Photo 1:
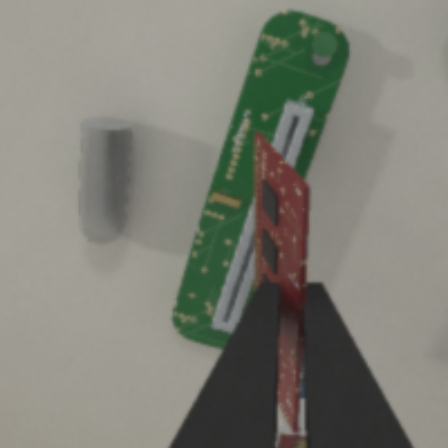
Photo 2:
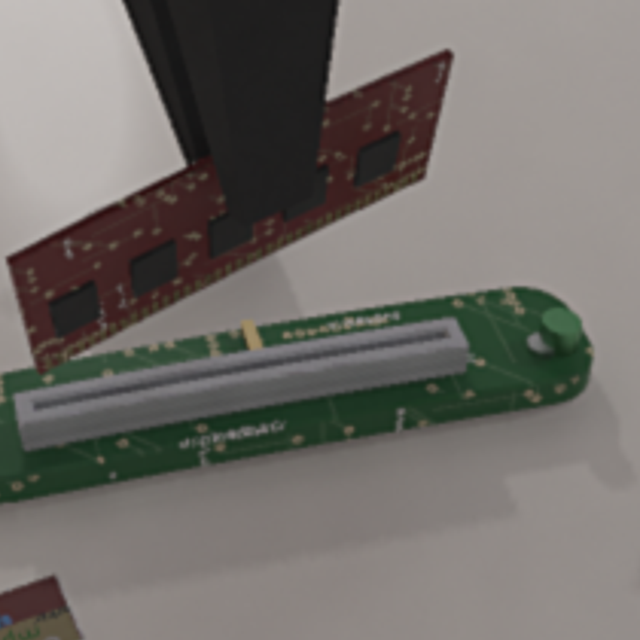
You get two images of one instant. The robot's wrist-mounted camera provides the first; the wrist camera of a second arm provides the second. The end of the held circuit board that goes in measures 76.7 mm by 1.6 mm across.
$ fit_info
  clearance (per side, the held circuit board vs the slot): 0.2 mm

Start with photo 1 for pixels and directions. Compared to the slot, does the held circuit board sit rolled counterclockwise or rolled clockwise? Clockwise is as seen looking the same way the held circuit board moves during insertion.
counterclockwise

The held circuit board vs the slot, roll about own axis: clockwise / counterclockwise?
counterclockwise

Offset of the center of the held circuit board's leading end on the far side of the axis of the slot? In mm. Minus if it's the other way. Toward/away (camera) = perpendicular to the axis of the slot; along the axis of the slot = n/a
0

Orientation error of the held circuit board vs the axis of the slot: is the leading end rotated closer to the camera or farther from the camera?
closer
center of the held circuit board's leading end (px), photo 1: (256, 258)
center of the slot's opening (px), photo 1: (258, 228)
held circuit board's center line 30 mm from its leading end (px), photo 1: (294, 320)
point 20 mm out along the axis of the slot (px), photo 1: (256, 253)
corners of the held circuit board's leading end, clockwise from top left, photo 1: (253, 138), (259, 138), (259, 352), (255, 353)
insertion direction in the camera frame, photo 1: [-0.03, -0.30, 0.95]
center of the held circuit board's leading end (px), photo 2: (237, 267)
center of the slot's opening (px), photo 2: (243, 365)
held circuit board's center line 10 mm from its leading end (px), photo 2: (238, 235)
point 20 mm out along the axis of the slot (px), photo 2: (238, 279)
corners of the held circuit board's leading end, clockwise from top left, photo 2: (44, 363), (411, 176), (417, 183), (48, 371)
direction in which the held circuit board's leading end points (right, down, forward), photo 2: [0.00, 0.28, 0.96]
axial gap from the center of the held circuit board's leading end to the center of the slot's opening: 23 mm
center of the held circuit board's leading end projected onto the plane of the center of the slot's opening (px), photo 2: (243, 366)
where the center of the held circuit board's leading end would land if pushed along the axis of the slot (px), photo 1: (258, 228)
